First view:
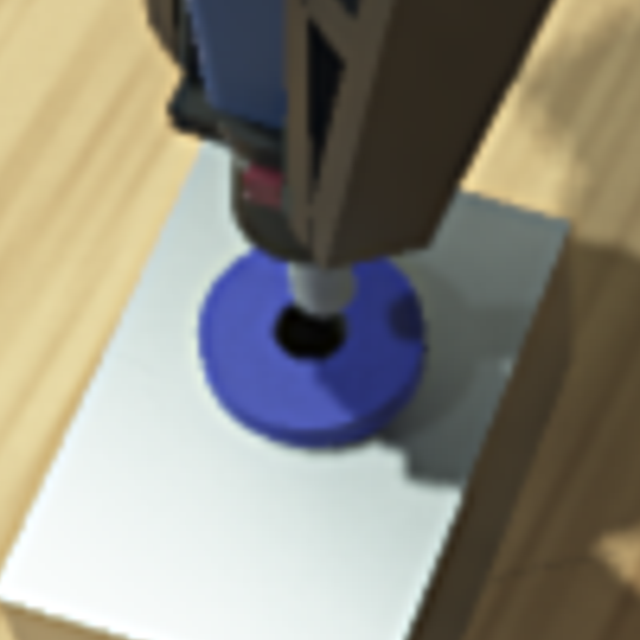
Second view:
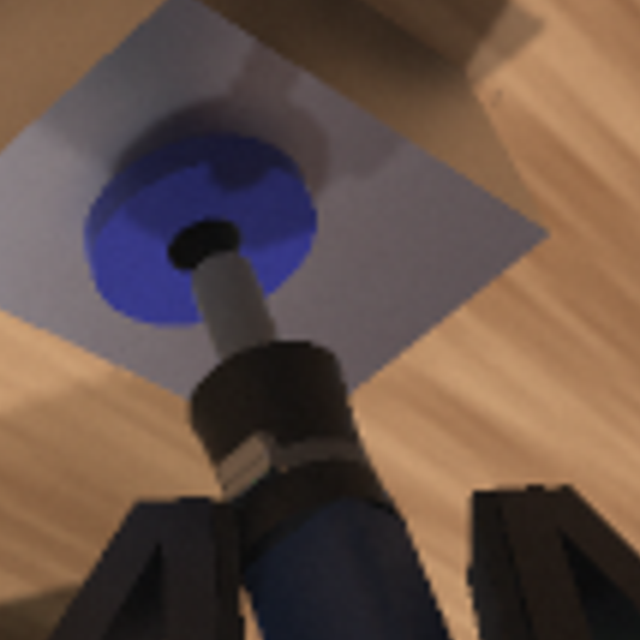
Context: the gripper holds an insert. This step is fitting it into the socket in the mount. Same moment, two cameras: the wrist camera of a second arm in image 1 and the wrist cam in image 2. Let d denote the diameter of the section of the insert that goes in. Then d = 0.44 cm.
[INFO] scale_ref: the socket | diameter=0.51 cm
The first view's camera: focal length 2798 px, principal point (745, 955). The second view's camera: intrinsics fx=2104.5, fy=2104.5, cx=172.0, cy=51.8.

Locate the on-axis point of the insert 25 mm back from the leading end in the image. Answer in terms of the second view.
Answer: (334, 580)

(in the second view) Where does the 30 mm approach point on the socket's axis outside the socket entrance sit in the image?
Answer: (338, 608)

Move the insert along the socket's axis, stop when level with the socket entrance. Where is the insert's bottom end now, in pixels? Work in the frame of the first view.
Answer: (329, 321)

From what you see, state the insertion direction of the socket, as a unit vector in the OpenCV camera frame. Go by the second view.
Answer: [-0.25, -0.65, 0.72]

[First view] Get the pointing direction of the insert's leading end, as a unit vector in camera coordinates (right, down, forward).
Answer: [-0.05, 0.35, 0.94]

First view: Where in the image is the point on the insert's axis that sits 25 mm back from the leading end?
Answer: (286, 60)

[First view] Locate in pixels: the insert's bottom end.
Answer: (323, 289)

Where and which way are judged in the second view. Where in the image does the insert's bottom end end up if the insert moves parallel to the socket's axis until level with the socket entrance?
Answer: (205, 232)

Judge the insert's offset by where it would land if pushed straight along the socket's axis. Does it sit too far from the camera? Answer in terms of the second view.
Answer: No.

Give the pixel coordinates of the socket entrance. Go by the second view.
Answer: (205, 246)

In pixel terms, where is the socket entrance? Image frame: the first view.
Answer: (310, 329)

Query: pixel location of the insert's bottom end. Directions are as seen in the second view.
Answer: (220, 274)

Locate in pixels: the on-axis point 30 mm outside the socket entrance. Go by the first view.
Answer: (263, 59)

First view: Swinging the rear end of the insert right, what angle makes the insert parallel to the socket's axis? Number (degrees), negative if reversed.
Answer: 0
